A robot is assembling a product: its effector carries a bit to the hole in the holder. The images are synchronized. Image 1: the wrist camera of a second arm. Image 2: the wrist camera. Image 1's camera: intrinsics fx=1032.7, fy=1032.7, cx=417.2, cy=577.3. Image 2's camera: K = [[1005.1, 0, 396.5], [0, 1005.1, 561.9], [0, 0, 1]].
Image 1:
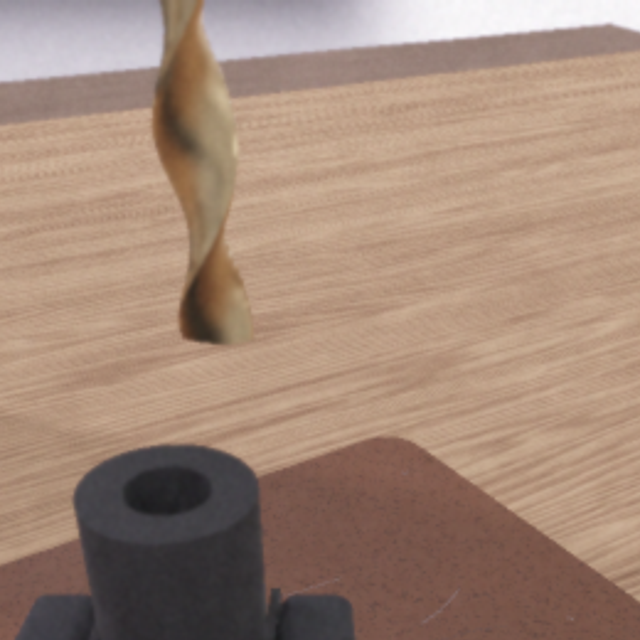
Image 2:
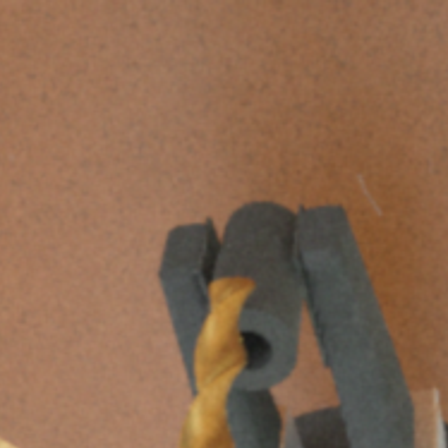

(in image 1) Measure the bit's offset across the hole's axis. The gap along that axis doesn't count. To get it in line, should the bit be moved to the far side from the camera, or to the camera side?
To the camera side, 15.0 mm.
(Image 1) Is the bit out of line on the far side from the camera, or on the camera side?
On the far side from the camera, 15.0 mm.
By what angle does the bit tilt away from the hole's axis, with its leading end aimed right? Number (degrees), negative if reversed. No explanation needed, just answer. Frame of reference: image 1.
1.4
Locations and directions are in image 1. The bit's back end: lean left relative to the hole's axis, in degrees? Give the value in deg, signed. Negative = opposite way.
1.4
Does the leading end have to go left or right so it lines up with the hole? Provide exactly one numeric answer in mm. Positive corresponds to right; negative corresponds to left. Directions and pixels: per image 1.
-5.8
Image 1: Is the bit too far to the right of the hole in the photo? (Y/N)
Y
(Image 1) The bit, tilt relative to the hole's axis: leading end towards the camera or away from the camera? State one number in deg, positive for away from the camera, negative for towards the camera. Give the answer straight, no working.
3.6
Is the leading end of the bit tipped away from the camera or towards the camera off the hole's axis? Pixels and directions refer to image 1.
Away
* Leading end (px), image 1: (217,336)
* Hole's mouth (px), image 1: (167,490)
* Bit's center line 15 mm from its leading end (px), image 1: (199,176)
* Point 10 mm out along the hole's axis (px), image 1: (153,386)
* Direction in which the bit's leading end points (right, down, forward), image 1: [-0.03, 0.74, 0.67]
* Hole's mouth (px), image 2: (248,350)
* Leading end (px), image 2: (232,286)
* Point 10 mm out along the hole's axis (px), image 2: (242,388)
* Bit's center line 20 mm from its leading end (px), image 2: (217,377)
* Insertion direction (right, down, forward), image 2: [-0.01, -0.73, 0.68]
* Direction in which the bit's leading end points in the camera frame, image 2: [-0.01, -0.78, 0.63]
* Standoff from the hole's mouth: 7.1 mm
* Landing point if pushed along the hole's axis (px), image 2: (237,260)
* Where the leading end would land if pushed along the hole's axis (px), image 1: (222,403)
